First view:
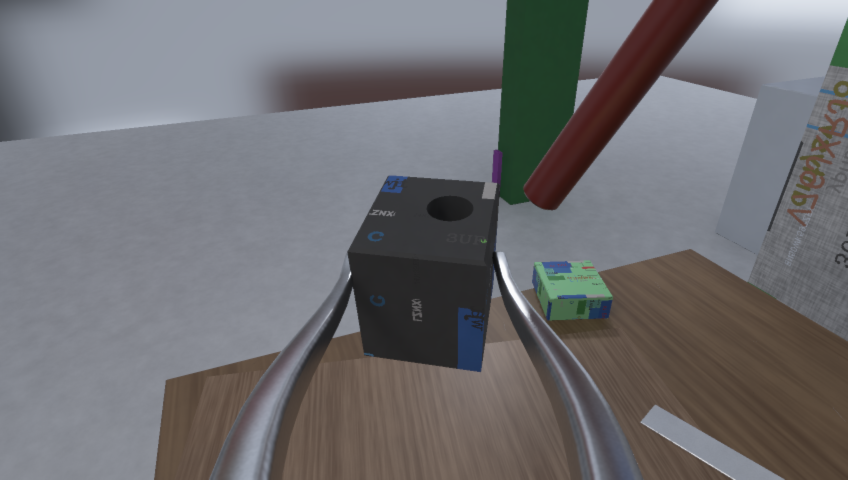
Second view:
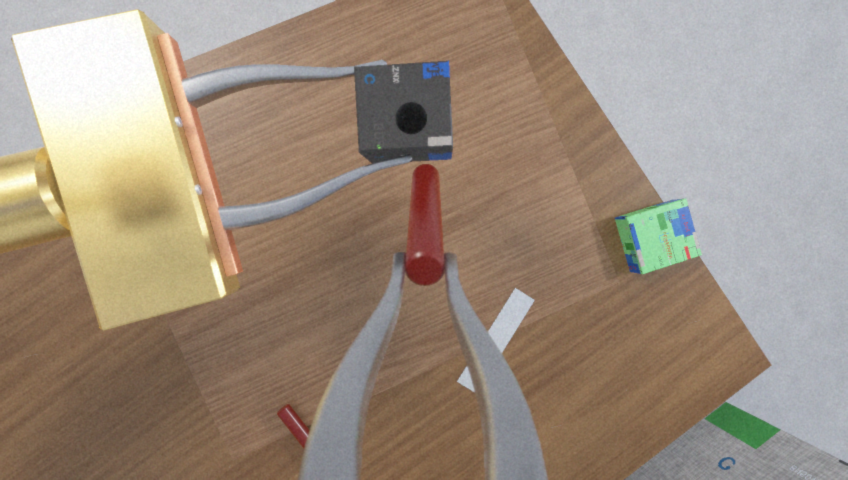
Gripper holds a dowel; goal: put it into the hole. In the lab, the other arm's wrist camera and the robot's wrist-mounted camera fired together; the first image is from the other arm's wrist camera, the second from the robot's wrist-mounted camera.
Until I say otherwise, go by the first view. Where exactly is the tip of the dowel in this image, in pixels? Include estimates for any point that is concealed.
(539, 198)

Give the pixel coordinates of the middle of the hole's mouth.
(450, 208)

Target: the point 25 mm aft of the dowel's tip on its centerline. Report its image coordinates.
(583, 138)

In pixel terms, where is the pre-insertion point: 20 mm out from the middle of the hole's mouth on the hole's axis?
(449, 155)

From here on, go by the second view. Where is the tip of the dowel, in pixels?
(425, 176)

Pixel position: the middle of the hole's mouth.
(411, 118)

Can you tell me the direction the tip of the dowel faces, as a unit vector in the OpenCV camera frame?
[0.01, -0.47, 0.88]

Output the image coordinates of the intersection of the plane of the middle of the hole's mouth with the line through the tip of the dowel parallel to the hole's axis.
(425, 176)

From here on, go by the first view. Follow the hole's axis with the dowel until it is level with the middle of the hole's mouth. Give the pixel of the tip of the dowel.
(538, 205)

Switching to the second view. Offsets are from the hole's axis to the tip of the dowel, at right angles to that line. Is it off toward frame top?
No

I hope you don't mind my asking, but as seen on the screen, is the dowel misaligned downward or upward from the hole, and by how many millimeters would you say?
Downward, 29.3 mm

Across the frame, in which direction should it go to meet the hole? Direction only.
left

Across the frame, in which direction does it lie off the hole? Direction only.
right

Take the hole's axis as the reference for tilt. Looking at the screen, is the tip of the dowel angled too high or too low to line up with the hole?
Too high

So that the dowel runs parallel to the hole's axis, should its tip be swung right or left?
Right

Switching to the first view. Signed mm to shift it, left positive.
30.0 mm

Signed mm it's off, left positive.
-30.0 mm

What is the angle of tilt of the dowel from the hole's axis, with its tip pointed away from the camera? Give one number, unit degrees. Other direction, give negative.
1
